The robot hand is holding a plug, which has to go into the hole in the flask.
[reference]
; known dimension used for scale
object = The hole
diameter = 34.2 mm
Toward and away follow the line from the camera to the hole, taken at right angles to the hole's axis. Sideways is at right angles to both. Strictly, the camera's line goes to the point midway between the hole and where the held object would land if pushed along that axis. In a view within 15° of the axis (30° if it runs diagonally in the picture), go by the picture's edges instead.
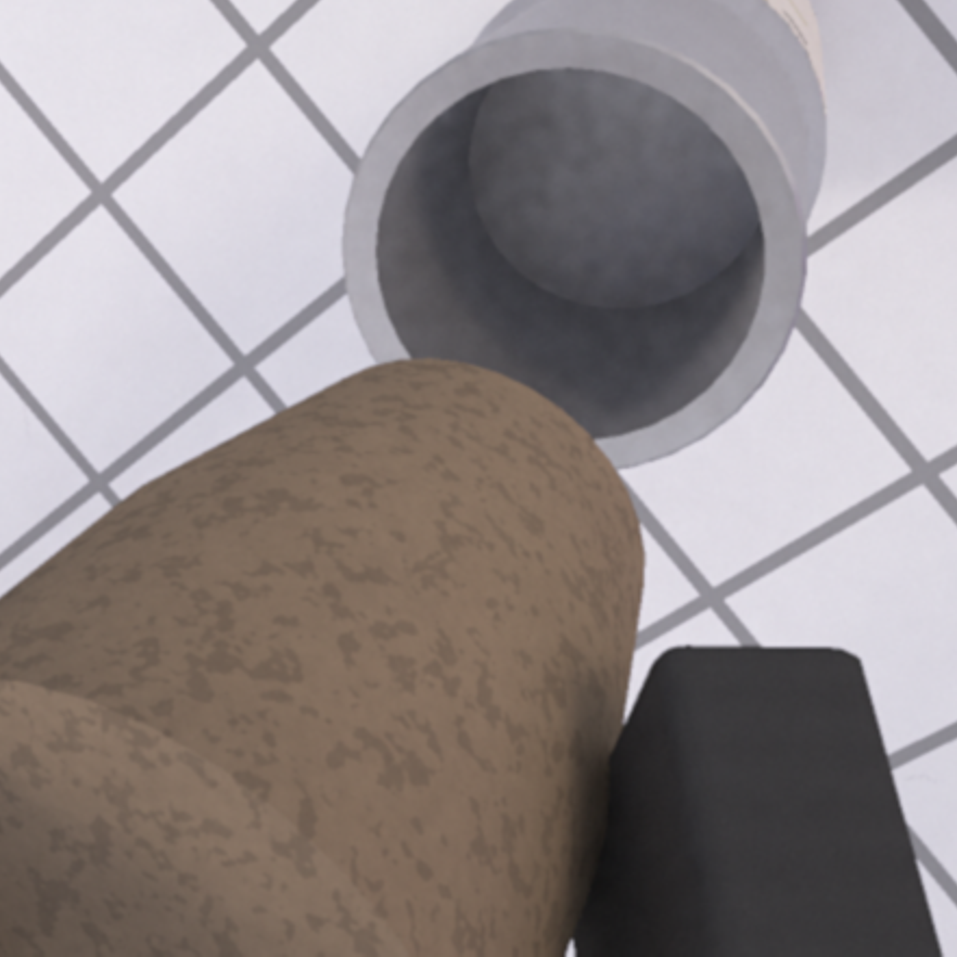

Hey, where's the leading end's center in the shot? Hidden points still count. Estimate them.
(453, 533)
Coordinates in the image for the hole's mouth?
(562, 261)
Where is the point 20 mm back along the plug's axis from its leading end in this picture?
(330, 703)
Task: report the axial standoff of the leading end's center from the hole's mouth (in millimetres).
39.0
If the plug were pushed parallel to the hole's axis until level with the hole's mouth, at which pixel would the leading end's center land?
(541, 358)
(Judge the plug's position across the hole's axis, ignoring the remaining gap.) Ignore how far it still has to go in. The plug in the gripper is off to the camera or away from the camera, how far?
Away from the camera, 9.0 mm.
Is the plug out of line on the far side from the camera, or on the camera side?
On the far side from the camera, 9.0 mm.
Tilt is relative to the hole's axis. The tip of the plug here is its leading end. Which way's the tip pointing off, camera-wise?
Toward the camera.
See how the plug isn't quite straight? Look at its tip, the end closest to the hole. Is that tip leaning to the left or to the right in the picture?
Right
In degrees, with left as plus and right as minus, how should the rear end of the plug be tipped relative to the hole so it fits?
-5°
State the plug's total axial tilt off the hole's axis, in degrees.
12
